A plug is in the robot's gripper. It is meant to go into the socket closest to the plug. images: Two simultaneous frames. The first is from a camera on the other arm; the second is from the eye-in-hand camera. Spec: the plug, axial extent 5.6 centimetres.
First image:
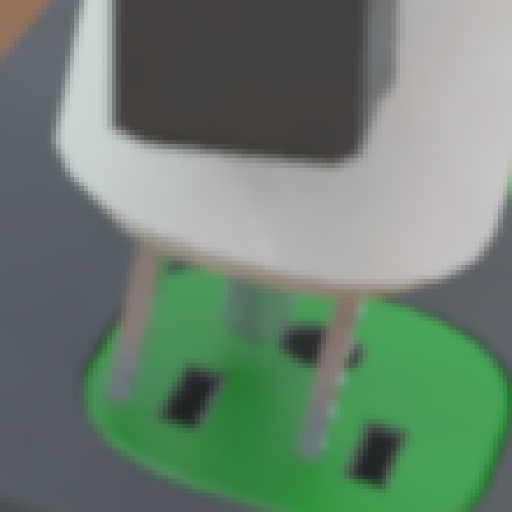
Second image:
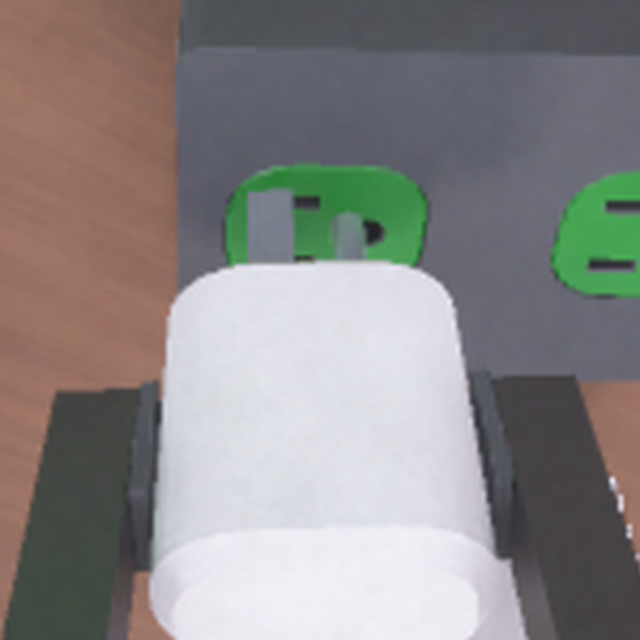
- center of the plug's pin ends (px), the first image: [234, 369]
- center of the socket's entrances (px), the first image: [301, 386]
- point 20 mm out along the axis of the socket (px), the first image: [362, 130]
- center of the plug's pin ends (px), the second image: [306, 222]
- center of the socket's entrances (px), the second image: [325, 233]
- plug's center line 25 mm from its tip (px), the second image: [313, 370]
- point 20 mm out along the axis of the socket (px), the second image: [334, 344]
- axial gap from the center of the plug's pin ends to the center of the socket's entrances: 1.8 mm
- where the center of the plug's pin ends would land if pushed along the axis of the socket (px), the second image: [305, 213]
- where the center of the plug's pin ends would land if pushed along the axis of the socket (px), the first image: [229, 391]

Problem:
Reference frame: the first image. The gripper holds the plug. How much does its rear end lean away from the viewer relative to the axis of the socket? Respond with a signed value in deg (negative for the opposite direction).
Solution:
0

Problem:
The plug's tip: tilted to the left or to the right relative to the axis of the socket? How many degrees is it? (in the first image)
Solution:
1° left

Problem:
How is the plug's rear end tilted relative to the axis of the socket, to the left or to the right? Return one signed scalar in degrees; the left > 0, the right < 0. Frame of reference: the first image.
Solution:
-1

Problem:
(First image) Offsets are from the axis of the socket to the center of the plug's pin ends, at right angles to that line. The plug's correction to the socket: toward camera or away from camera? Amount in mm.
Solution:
Away from camera, 2.6 mm.

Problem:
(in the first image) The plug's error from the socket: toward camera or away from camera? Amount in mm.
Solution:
Toward camera, 2.6 mm.

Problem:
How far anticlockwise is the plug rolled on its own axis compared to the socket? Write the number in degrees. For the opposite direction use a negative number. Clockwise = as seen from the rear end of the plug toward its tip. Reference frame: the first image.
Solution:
4

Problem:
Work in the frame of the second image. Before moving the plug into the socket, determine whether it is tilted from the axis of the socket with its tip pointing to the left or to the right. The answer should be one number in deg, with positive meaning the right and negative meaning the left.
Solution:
0
